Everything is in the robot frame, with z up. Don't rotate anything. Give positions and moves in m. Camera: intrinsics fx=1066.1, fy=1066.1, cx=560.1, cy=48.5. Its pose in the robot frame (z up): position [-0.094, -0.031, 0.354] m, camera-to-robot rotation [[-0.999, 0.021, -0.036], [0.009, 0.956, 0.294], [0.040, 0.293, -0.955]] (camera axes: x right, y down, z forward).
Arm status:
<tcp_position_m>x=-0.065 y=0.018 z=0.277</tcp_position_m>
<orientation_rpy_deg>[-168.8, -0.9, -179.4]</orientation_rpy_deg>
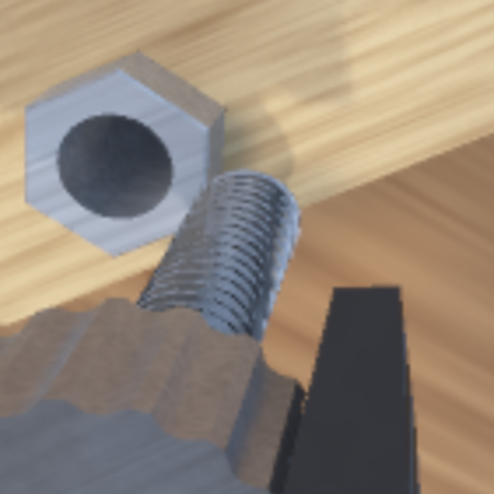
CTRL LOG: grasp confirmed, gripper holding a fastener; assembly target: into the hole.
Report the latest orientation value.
[-168.8, -0.9, -179.4]
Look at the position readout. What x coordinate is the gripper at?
-0.065 m
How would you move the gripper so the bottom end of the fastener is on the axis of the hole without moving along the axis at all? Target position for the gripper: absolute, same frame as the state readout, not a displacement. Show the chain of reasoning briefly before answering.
Now at x=-0.065 y=0.018 z=0.277
Move by x=0.015 y=-0.005 z=0.000
x: -0.065 + 0.015 = -0.050
y: 0.018 - 0.005 = 0.013
z: 0.277 + 0.000 = 0.277
Answer: x=-0.050 y=0.013 z=0.277
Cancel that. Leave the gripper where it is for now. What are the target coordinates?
x=-0.065 y=0.018 z=0.277
